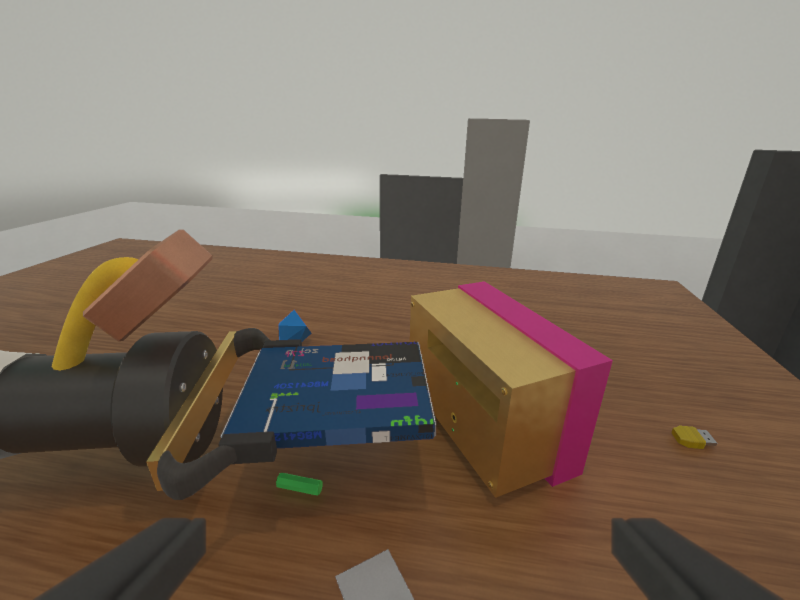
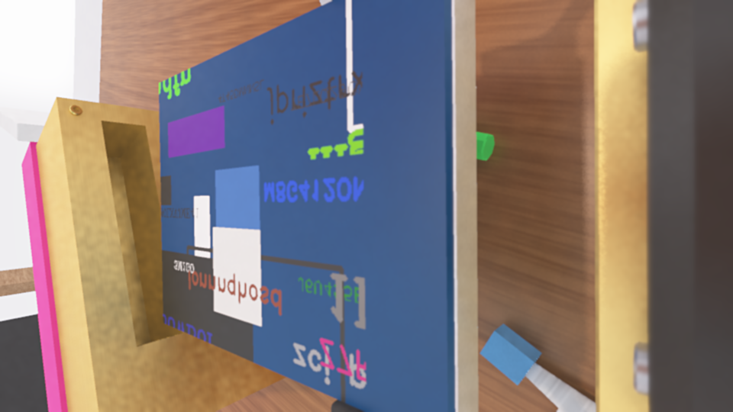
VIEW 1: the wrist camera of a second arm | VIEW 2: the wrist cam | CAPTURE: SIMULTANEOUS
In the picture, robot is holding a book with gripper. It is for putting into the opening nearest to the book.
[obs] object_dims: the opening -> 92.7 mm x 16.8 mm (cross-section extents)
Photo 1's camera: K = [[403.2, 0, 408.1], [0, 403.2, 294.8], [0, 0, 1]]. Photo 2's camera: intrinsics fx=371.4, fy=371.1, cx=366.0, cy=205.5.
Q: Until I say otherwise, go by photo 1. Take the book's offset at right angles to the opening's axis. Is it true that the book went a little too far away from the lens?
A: Yes

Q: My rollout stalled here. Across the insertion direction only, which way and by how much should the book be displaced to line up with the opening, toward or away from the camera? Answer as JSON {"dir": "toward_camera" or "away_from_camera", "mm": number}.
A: {"dir": "toward_camera", "mm": 1.7}

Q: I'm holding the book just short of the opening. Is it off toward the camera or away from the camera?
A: It's off away from the camera.

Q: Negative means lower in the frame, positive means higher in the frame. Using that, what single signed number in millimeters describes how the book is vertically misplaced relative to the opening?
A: -3.6 mm

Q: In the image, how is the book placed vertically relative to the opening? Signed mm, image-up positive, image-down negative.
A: -3.6 mm

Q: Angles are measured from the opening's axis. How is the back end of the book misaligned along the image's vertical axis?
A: Tilted up

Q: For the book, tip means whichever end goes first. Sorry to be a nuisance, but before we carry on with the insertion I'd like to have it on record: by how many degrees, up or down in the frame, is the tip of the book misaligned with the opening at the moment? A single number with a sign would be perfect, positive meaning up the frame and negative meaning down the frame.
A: -10.6°

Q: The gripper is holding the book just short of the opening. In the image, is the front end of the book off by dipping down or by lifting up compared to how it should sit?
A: down

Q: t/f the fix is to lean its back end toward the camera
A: true
